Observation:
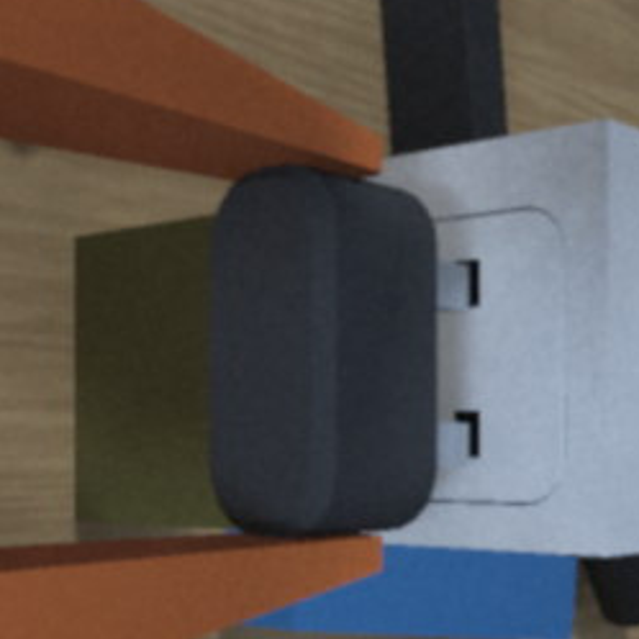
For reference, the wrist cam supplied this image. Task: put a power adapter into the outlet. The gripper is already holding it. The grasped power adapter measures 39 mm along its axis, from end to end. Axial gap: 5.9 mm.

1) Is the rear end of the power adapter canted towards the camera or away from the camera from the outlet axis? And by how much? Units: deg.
0.0°
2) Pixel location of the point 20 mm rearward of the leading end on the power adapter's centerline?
(366, 359)
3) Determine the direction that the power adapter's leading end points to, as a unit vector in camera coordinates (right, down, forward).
[0.63, 0.00, 0.78]
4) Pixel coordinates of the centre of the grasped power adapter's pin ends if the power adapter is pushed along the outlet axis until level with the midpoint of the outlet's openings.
(483, 369)
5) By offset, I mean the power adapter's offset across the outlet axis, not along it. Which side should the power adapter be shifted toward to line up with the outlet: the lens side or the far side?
the far side
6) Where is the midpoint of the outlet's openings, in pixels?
(466, 359)
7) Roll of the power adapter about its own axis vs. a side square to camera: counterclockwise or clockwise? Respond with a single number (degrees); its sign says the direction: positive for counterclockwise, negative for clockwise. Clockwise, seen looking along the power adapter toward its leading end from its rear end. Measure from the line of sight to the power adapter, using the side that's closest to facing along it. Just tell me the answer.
+6.1
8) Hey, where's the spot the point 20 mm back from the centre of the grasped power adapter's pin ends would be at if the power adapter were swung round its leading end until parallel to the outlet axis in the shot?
(366, 360)
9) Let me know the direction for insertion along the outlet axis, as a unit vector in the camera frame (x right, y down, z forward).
[0.63, 0.00, 0.78]
